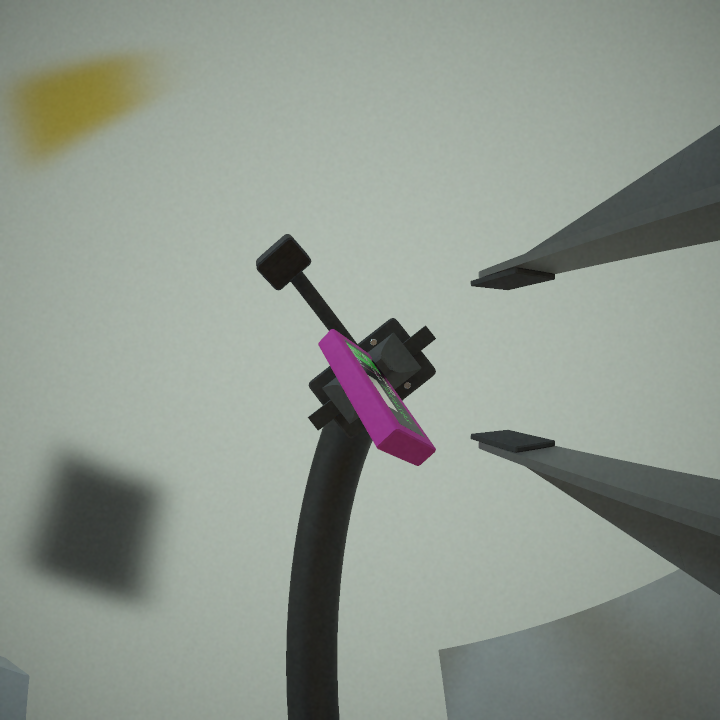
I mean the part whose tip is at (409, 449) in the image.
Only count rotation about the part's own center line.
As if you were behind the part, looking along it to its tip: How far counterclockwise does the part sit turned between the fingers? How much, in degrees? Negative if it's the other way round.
-13
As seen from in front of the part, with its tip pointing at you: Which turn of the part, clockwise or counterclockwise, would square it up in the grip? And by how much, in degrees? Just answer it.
Clockwise, 13°
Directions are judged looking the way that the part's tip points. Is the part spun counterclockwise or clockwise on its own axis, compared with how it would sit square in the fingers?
Clockwise
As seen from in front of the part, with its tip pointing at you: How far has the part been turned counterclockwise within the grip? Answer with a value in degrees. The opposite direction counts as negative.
13
